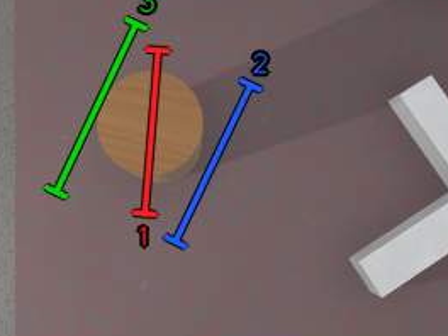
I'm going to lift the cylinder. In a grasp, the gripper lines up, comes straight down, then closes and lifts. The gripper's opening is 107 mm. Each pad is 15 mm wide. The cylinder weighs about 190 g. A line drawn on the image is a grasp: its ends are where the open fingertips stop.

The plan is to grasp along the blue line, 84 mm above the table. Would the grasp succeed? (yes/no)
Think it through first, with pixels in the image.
Open fingertips: (175, 241) and (250, 85)
Way in: clear.
Between the pads: nothing. They close 5 mm to the side of it.
Answer: no
